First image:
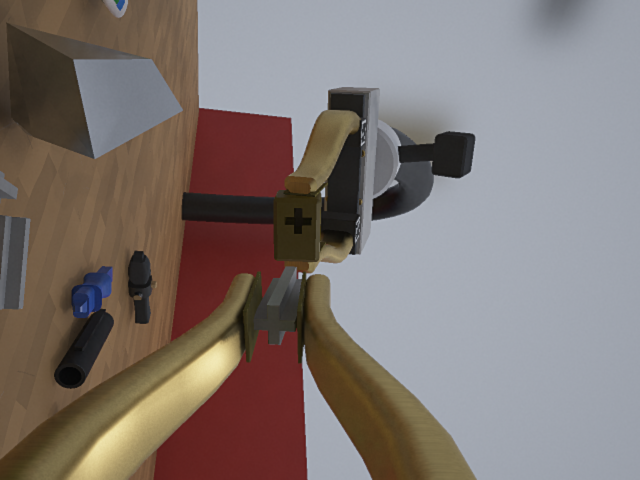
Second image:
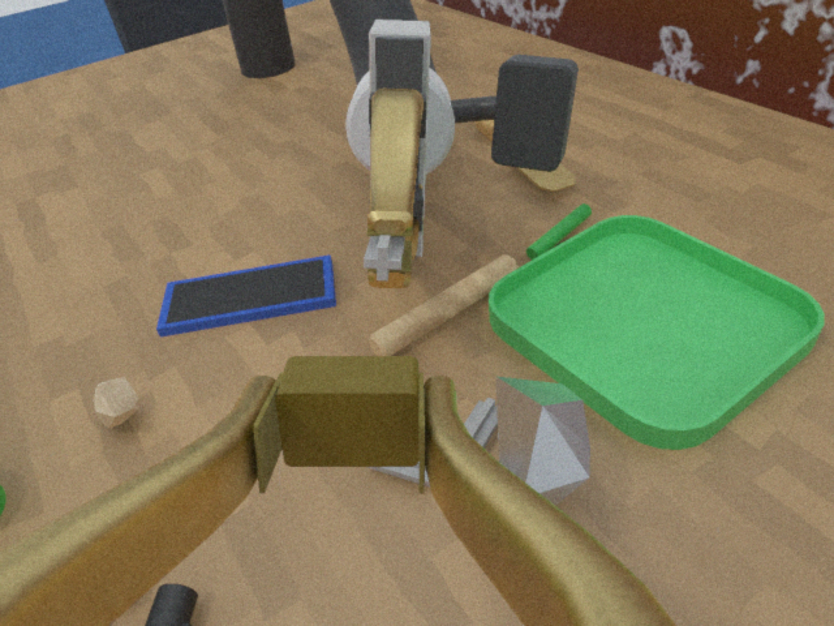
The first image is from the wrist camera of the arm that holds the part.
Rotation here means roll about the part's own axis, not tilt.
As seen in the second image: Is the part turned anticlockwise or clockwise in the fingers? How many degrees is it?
0°
